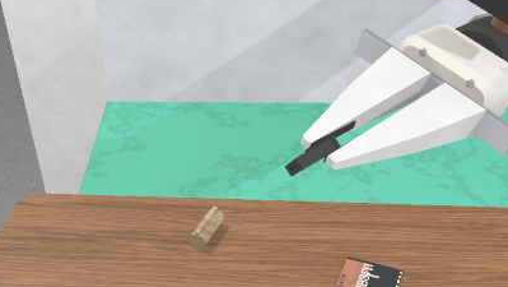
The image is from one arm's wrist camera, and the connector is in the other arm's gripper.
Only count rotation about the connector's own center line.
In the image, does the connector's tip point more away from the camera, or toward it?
Toward
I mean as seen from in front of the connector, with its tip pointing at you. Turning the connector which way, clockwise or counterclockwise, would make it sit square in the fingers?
Counterclockwise
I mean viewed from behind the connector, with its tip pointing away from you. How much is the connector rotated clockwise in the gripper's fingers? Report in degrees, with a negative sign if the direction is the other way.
-25
